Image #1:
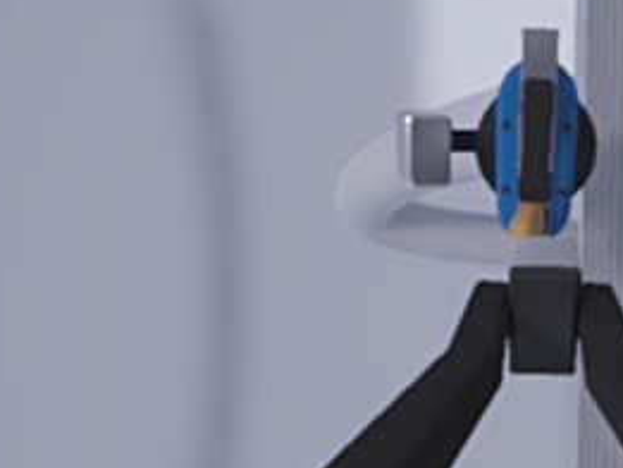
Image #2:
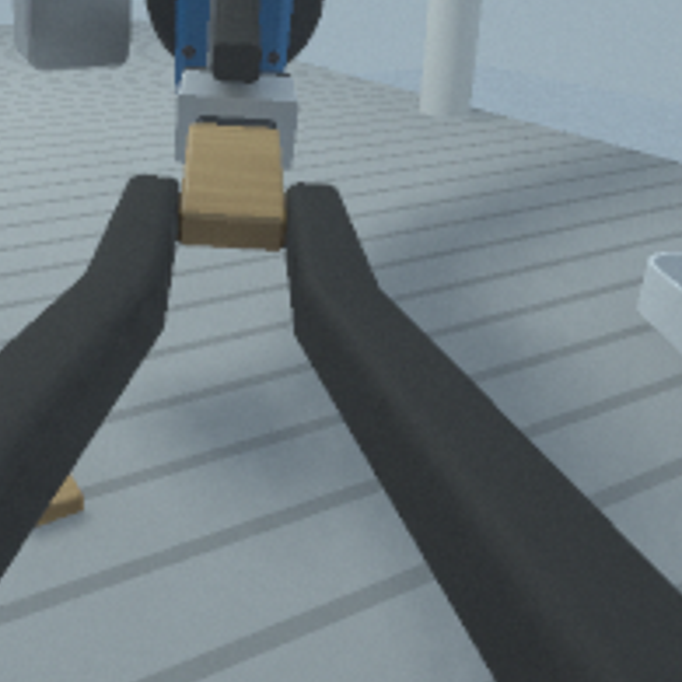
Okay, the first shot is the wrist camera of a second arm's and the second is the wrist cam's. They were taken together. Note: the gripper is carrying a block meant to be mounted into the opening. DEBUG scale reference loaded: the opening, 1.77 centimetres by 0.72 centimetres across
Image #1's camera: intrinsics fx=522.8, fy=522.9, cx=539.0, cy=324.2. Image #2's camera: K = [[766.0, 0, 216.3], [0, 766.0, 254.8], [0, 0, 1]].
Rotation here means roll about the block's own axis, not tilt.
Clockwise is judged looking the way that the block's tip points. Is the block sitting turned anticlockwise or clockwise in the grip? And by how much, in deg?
1 degree clockwise
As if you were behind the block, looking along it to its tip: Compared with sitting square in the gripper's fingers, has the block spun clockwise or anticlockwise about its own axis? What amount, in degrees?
1 degree clockwise
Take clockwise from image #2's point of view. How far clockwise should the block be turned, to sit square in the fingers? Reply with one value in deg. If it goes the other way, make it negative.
-1
